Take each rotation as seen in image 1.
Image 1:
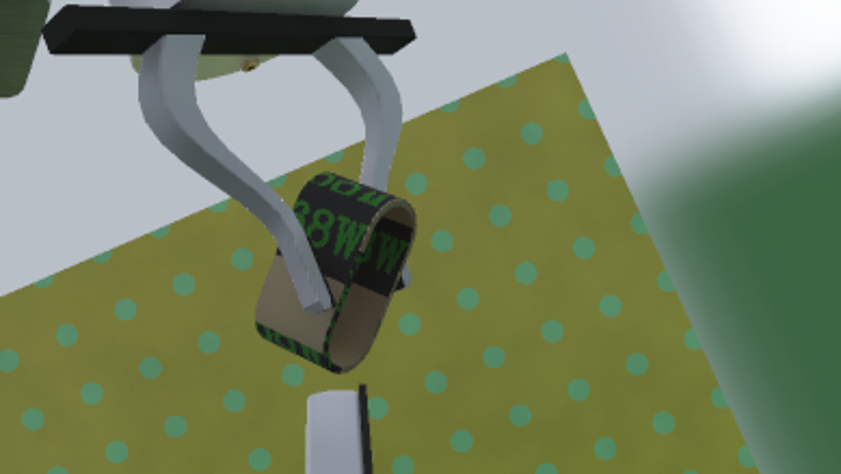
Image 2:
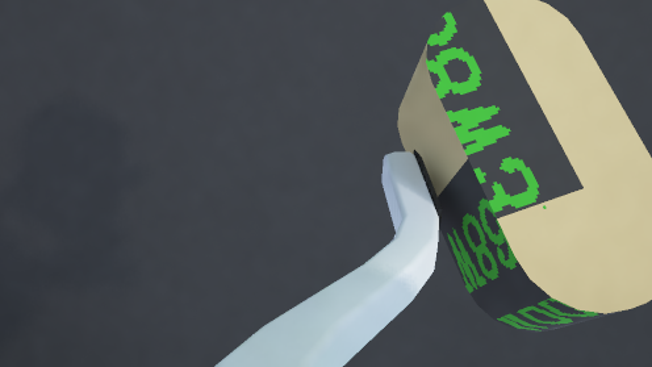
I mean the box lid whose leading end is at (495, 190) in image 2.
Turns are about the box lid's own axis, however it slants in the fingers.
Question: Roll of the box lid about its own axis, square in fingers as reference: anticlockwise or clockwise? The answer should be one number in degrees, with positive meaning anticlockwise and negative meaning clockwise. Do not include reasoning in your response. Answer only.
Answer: -19

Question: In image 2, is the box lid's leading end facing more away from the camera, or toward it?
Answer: Away
